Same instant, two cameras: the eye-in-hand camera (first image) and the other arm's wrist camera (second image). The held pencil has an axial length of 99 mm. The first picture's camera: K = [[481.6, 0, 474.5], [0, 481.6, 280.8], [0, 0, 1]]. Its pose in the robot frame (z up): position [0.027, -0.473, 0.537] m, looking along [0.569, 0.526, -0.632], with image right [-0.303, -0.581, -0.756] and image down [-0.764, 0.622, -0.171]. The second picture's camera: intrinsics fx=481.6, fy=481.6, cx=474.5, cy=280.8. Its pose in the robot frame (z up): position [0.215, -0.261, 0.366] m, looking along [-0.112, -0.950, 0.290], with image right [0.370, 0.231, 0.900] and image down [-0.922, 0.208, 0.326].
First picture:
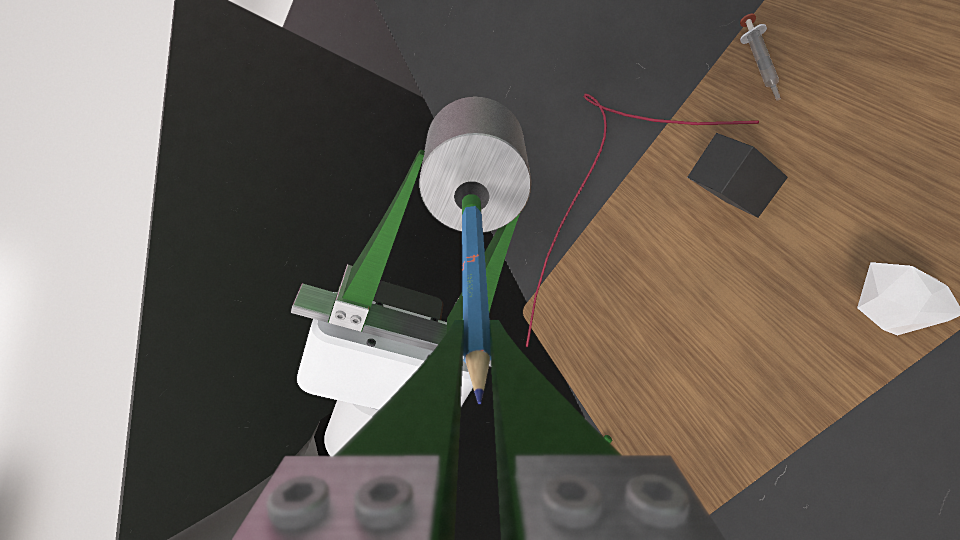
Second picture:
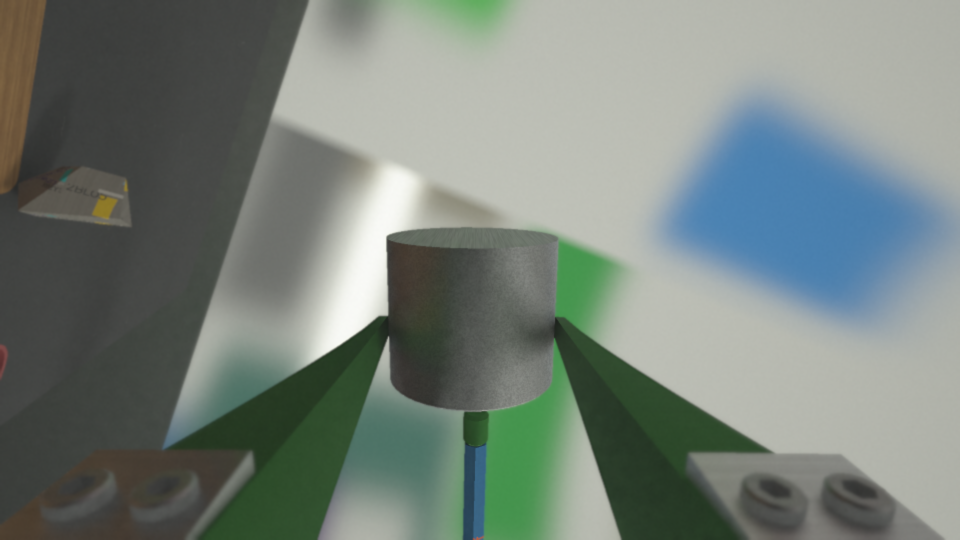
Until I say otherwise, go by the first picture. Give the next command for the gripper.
Move the held pencil 5 mm away from the viewer. Then guide it straight in.
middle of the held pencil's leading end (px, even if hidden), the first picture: (471, 201)
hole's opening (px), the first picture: (471, 197)
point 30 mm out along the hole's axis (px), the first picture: (471, 237)
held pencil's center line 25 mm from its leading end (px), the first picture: (472, 235)
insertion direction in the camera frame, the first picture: [0.00, -0.65, 0.76]
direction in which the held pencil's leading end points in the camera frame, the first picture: [-0.03, -0.62, 0.78]
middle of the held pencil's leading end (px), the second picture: (476, 411)
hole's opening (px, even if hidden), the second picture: (469, 381)
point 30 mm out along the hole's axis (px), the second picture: (469, 475)
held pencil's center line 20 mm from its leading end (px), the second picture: (474, 469)
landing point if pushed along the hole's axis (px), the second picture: (476, 375)
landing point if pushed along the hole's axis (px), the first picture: (471, 187)

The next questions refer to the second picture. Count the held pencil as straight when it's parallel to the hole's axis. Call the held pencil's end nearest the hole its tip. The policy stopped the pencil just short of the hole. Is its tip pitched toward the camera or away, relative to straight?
Its tip is pitched toward the camera.

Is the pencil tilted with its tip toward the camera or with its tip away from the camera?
It's tilted 2° with its tip toward the camera.
